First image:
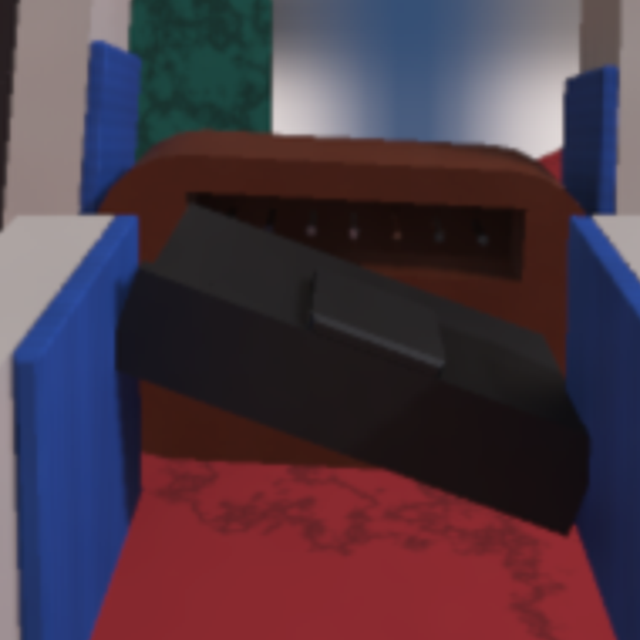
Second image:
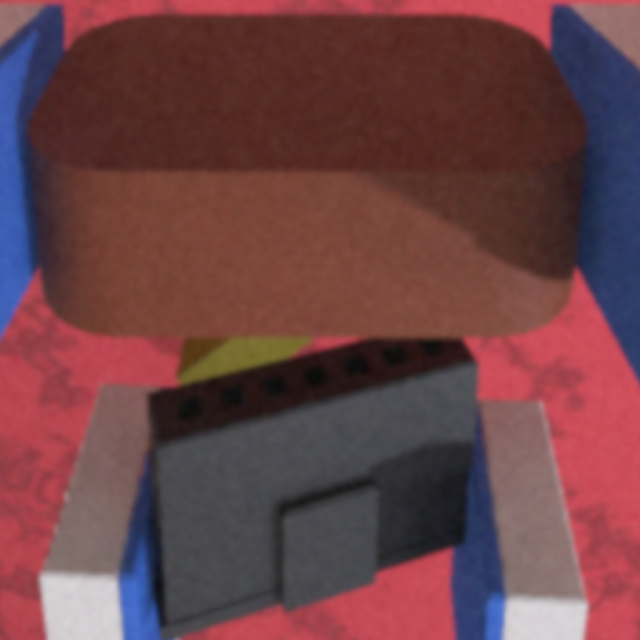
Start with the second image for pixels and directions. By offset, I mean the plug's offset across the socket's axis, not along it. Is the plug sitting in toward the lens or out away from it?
out
